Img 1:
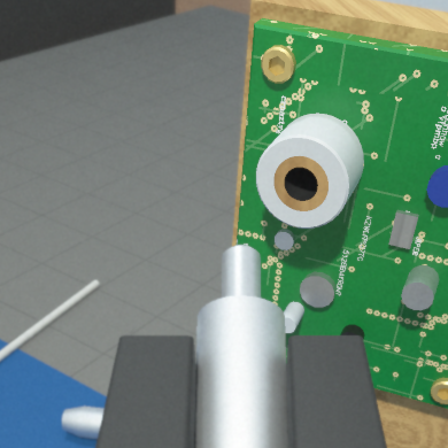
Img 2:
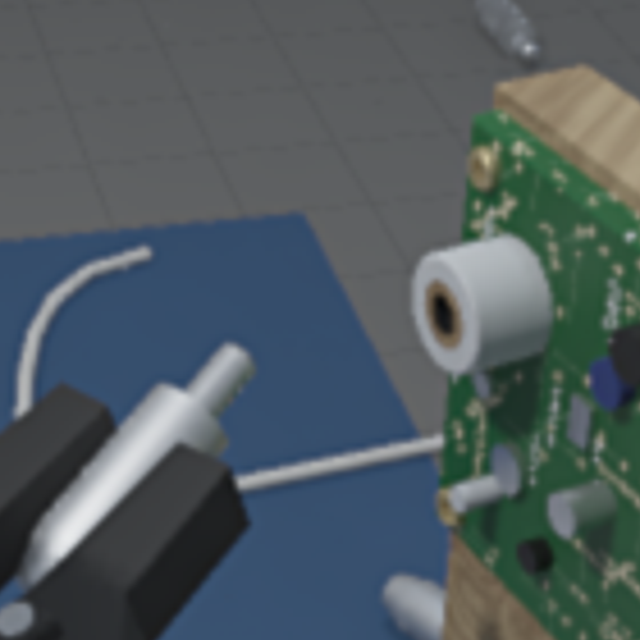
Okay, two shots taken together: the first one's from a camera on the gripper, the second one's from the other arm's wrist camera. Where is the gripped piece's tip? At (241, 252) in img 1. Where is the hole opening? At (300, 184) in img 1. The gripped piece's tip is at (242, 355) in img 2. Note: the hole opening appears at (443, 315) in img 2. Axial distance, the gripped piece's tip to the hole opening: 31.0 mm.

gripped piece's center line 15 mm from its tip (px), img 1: (241, 345)
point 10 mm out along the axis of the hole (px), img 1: (283, 207)
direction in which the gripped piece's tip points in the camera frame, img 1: [0.00, -0.91, 0.41]
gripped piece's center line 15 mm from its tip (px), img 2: (172, 439)
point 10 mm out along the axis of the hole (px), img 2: (380, 331)
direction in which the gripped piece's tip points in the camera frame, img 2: [0.60, -0.70, 0.39]
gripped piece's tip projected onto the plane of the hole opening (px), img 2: (444, 302)
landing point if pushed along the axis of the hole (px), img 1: (302, 173)
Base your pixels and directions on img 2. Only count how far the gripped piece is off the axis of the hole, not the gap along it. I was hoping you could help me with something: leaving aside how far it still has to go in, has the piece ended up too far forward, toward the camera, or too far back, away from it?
forward
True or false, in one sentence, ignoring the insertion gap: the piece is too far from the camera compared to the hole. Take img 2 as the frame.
False, it is not too far from the camera.
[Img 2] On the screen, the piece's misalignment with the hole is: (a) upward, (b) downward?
(a) upward
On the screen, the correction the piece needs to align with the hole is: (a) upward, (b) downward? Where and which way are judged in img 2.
(b) downward
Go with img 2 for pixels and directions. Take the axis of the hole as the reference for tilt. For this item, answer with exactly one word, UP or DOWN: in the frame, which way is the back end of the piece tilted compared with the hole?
DOWN
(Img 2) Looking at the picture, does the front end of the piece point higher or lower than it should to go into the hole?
higher
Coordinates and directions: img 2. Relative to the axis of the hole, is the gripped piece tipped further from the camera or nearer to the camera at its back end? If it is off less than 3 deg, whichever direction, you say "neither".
neither
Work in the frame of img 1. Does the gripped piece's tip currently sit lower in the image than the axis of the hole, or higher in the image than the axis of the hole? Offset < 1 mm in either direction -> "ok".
higher
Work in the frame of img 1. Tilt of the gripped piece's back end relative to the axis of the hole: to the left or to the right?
right
